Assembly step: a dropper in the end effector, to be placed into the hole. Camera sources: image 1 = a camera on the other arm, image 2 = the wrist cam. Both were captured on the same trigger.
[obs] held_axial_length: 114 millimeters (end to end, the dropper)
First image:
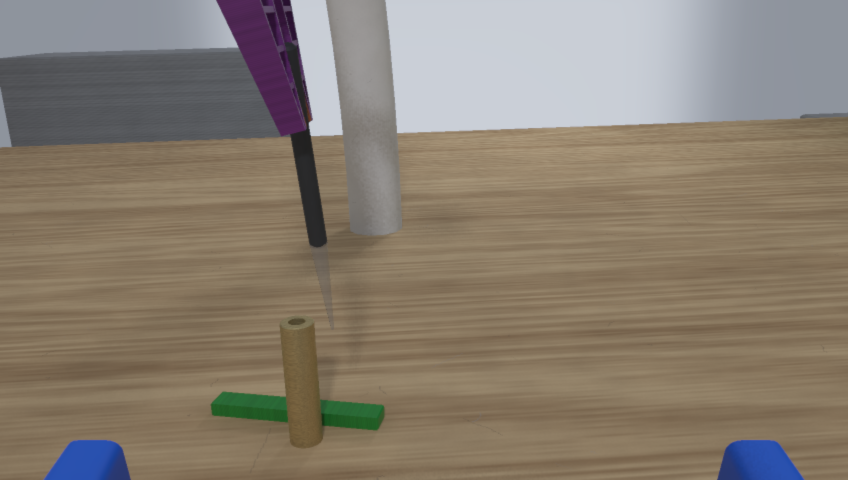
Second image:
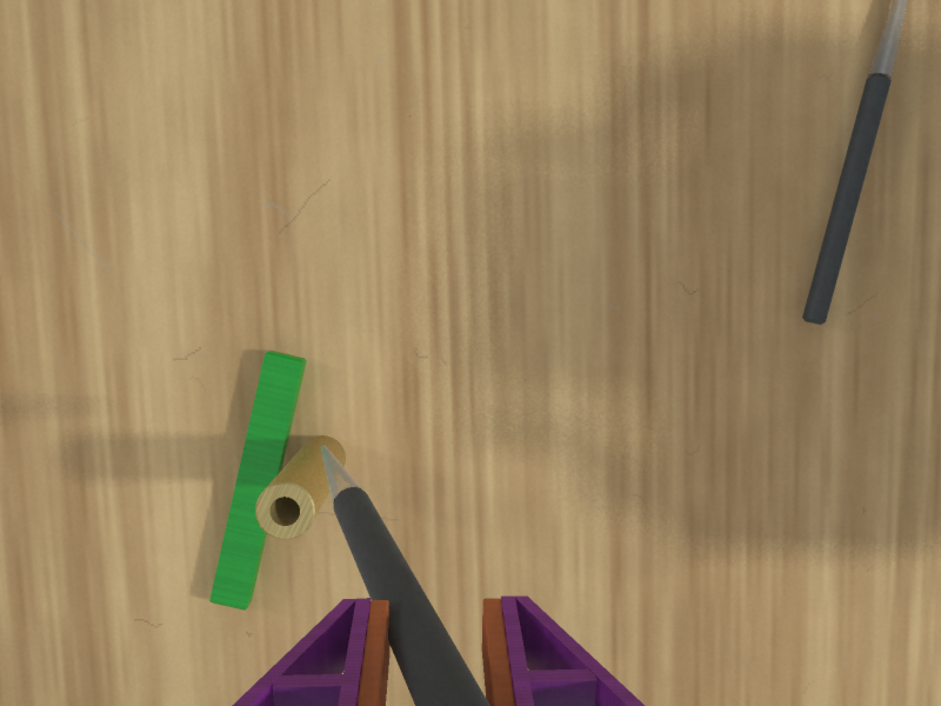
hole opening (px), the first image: (296, 321)
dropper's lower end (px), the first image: (332, 328)
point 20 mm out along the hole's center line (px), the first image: (292, 275)
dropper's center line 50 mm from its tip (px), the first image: (314, 221)
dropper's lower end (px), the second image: (323, 447)
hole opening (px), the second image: (285, 511)
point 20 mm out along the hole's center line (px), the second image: (264, 540)
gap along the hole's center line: 0.3 mm
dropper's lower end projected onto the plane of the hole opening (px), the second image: (323, 447)
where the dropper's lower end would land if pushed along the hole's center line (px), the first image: (332, 329)
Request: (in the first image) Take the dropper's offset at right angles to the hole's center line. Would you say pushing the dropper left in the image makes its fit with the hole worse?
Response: No
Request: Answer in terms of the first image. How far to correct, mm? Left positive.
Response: 13.9 mm
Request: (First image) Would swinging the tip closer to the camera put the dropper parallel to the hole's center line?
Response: yes
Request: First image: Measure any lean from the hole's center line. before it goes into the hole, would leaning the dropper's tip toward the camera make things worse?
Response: no
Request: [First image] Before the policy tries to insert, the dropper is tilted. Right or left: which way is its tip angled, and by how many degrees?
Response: Right, 5 degrees
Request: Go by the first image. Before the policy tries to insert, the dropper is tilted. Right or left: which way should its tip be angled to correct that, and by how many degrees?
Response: Left, 5 degrees
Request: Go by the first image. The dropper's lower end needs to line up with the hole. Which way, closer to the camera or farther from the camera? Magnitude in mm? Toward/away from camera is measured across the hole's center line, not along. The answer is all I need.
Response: farther, 11.3 mm
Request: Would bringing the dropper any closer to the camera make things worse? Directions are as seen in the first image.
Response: Yes
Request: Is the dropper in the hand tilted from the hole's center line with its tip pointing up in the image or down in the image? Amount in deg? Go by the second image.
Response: up, 3°
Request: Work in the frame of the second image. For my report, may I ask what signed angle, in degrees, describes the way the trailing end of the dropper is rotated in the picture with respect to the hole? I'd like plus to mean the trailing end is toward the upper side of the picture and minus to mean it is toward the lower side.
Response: -3°
